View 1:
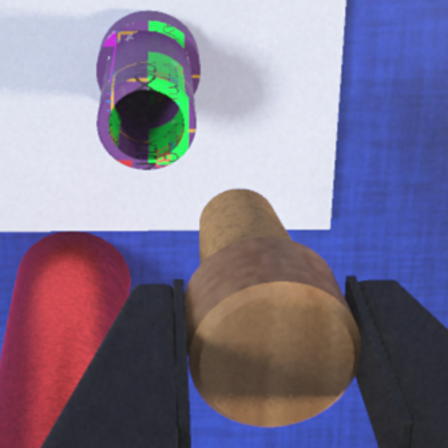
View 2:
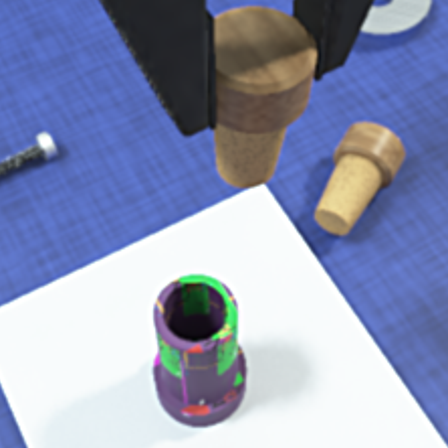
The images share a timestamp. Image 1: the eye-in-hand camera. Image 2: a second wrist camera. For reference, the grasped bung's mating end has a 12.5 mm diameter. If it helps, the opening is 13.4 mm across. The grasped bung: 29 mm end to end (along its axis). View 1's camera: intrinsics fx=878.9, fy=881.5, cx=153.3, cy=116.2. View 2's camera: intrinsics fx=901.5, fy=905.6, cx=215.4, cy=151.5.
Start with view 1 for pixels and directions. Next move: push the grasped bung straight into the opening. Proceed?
Not yet. Tilt the grasped bung's tail end 3° left, pivoting on its tip. Move the grasped bung 12.6 mm left and 1.4 mm away from the camera. Then guide it straight in.
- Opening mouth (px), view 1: (146, 125)
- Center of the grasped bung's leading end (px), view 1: (237, 223)
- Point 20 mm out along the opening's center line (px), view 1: (144, 174)
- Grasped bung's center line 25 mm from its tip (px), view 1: (269, 336)
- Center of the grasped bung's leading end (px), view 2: (245, 164)
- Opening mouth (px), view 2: (195, 311)
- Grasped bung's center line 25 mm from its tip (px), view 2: (255, 64)
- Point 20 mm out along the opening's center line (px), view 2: (191, 263)
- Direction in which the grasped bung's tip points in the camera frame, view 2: [-0.03, 0.60, 0.80]
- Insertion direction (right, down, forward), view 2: [0.01, 0.58, 0.81]
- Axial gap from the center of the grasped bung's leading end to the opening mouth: 40.1 mm
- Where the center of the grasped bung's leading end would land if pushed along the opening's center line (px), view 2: (243, 275)
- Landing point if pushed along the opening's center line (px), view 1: (218, 113)
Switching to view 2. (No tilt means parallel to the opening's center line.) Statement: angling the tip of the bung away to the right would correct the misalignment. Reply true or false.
true
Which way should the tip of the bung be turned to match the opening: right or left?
Right
